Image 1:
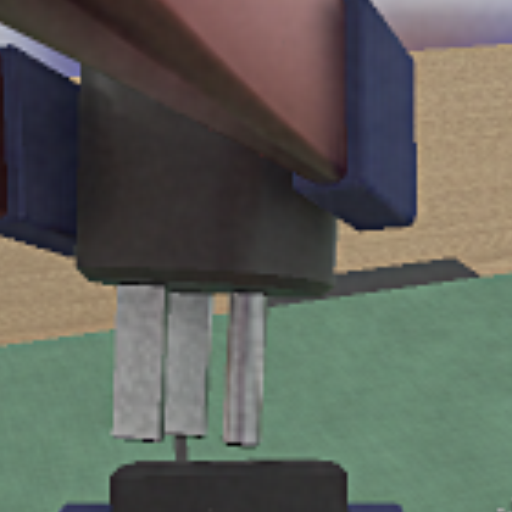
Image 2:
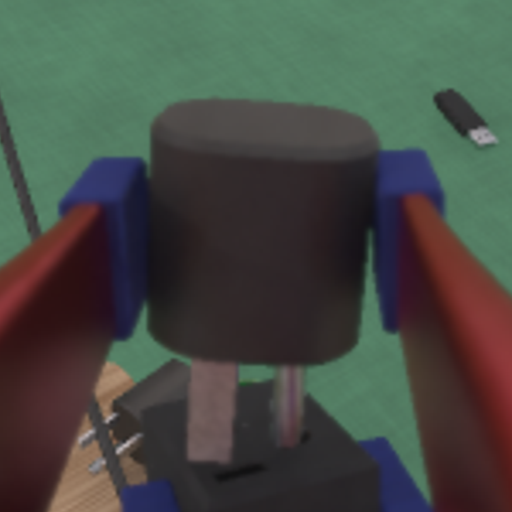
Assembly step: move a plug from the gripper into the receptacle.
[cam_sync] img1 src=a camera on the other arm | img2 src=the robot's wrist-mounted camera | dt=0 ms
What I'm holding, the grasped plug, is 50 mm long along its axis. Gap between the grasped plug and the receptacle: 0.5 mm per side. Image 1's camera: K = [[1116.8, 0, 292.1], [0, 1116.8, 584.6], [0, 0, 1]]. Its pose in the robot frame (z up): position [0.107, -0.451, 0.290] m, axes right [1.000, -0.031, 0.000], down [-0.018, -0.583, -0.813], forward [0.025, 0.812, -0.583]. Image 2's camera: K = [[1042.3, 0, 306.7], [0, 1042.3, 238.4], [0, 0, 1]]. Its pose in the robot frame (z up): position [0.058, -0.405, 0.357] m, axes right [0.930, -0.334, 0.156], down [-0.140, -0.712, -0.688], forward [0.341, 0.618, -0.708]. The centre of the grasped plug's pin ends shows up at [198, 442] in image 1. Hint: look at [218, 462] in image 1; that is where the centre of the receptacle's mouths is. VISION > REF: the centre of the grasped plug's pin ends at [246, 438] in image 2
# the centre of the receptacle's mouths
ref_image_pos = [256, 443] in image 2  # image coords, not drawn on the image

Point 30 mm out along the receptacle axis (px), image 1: [212, 221]
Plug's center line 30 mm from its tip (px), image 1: [209, 192]
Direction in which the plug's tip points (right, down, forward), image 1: [-0.06, 0.98, 0.20]
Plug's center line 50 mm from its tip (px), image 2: [266, 121]
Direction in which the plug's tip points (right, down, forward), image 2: [-0.08, 0.93, 0.37]
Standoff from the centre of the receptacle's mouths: 2.6 mm
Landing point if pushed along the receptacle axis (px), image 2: [247, 454]
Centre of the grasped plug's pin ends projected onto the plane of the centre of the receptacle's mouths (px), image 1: [198, 463]
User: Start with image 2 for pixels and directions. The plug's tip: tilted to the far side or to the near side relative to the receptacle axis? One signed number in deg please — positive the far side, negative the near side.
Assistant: 3
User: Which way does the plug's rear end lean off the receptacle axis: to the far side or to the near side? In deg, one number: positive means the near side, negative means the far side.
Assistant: 3
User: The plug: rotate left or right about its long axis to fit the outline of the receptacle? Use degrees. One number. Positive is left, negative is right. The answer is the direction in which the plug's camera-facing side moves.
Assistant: -25
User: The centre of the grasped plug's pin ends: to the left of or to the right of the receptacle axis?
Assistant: Left
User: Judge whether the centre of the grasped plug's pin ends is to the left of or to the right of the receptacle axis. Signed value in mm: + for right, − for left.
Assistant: -1.5
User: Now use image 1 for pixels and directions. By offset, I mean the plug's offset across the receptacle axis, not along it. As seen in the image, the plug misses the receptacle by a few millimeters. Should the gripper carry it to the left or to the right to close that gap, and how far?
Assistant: To the right, 2.5 mm
